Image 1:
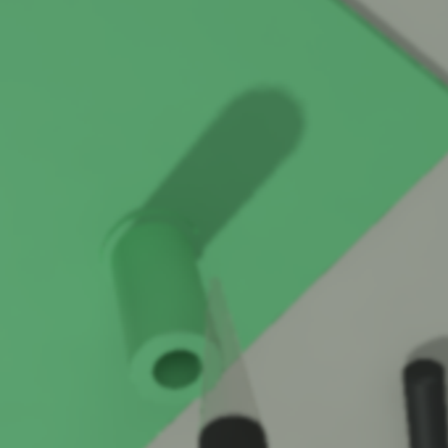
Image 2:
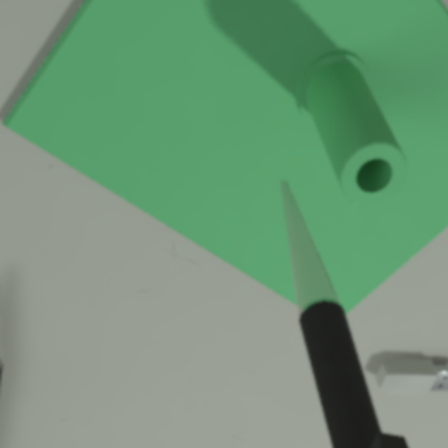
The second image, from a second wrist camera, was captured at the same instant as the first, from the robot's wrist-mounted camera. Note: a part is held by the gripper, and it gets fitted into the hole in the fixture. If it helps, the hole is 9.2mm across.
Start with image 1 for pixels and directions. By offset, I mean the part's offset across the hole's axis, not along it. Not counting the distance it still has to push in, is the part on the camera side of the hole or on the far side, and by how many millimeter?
On the camera side, 22.6 mm.
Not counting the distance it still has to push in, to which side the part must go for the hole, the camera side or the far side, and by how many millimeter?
To the far side, 22.6 mm.
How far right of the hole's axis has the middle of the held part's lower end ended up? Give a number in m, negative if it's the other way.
+0.0098
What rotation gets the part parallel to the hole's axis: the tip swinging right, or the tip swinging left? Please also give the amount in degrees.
left, 6°
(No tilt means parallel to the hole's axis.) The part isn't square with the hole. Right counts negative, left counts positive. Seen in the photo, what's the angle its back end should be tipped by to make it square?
-6°
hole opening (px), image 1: (177, 369)
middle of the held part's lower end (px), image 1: (214, 281)
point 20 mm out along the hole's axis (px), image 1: (194, 441)
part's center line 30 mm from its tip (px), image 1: (227, 400)
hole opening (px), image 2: (374, 176)
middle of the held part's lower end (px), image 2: (283, 182)
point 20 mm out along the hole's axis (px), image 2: (398, 227)
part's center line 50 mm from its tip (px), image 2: (335, 365)
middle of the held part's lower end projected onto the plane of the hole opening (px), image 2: (276, 159)
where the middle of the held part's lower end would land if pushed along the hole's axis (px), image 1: (205, 252)
